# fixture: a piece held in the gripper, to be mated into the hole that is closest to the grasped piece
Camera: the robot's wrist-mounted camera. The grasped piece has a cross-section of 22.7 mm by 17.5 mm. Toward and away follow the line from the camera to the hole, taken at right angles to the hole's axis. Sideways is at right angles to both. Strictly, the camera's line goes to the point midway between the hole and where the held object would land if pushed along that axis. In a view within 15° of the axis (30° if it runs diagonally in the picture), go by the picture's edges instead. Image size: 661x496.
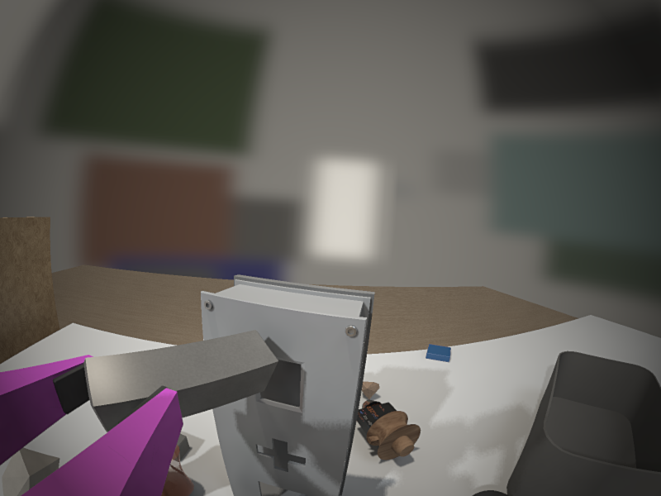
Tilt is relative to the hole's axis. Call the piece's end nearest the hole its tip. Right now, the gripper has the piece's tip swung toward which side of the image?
Right

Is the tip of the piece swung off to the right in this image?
Yes.

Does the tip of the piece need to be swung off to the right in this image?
No.

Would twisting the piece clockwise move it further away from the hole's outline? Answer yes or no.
Yes

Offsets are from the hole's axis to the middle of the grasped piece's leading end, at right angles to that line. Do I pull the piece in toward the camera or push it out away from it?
Push it out away from the camera, 10 mm.

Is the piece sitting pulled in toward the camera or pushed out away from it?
Pulled in toward the camera, 10 mm.

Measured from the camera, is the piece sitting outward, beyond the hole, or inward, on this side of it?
Inward

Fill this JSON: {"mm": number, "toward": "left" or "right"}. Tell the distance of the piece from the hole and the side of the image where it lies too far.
{"mm": 12, "toward": "left"}

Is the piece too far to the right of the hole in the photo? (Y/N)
N

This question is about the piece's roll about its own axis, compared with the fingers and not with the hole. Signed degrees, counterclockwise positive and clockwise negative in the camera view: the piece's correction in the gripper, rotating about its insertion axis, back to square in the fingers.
26°

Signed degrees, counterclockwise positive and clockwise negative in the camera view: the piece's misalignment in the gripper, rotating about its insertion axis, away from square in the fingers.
-26°
